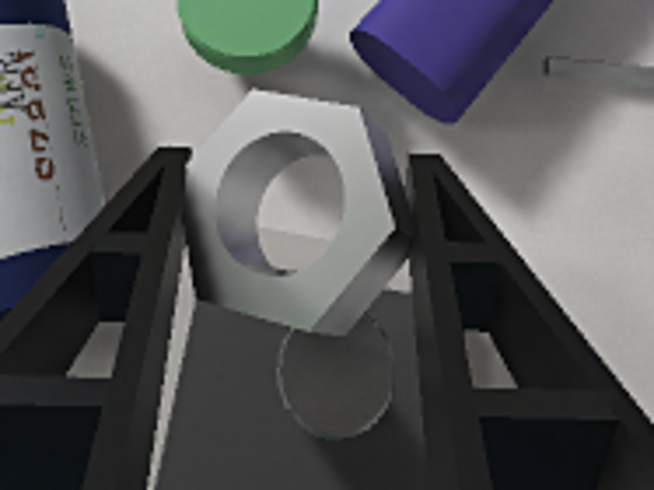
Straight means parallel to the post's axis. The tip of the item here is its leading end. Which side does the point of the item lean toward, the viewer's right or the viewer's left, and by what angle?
The viewer's right, 20°
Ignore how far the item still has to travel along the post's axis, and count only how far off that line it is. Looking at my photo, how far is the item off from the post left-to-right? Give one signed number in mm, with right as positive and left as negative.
-3 mm
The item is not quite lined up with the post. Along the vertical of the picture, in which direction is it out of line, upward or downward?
Upward
